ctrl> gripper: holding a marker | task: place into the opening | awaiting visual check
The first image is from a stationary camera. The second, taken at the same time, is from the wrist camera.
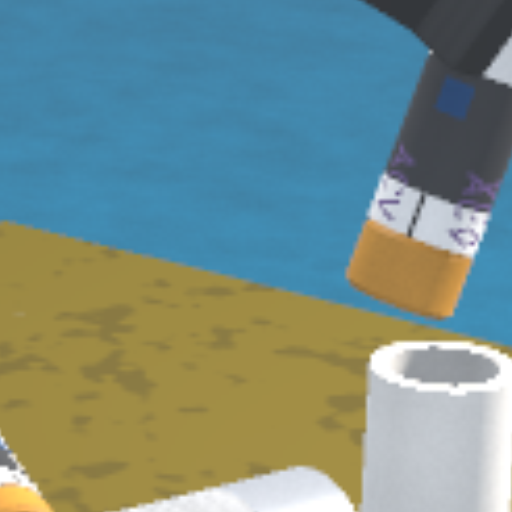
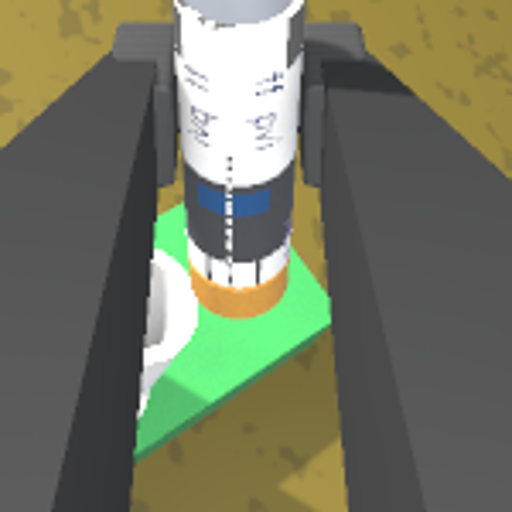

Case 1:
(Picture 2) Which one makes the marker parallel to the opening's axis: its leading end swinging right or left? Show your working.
Leading end at [238, 279]
50 mm back along its center line: [238, 59]
If it were straight, that would be at [373, 112]
The difference has a component of 125.4 px left
At about 7.58 px/mm, that's 125.4 / 7.58 = 16.5 mm
Its tail end leans asin(16.5 / 50) = 19° that way, so its leading end points right
=> left
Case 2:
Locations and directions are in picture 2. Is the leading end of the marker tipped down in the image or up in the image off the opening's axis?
down
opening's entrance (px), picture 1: [444, 366]
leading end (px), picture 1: [396, 301]
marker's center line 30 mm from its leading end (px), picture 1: [471, 100]
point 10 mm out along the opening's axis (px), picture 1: [448, 299]
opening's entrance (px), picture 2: [137, 301]
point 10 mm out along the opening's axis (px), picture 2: [153, 276]
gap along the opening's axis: 13.0 mm
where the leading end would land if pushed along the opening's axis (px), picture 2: [213, 311]
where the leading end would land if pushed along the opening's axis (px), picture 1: [391, 389]
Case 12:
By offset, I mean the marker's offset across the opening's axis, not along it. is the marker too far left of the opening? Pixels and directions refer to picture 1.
yes
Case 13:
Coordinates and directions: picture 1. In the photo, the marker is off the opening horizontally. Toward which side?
The left side
